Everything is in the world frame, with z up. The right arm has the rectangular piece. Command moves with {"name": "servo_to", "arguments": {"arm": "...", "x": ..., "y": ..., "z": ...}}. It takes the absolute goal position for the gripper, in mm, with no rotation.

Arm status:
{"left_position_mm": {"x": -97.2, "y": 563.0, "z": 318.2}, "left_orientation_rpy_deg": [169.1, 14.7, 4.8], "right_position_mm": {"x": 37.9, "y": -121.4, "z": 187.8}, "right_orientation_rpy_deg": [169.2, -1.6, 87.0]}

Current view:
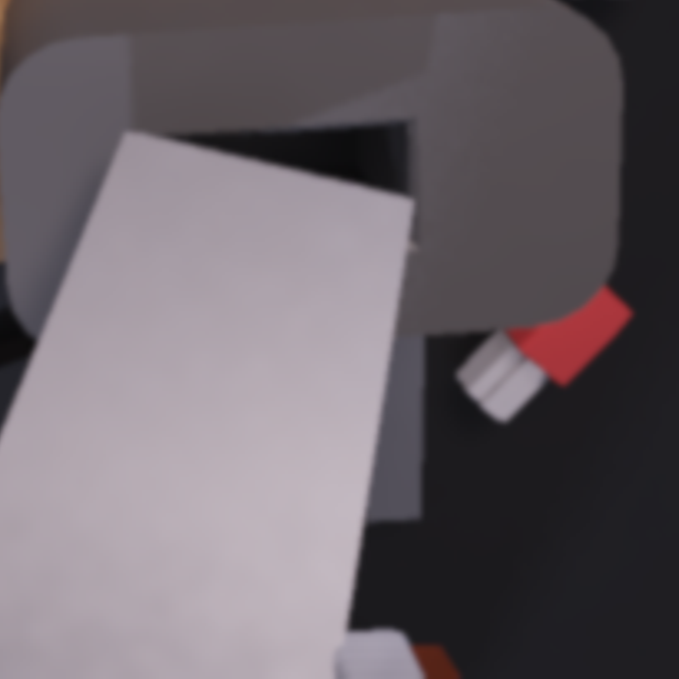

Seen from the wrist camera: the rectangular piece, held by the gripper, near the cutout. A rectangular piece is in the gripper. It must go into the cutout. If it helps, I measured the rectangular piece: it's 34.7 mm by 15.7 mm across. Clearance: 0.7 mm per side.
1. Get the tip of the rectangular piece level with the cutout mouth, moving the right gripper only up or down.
{"name": "servo_to", "arguments": {"arm": "right", "x": 37.9, "y": -121.4, "z": 176.8}}
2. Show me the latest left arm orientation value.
[169.1, 14.7, 4.8]
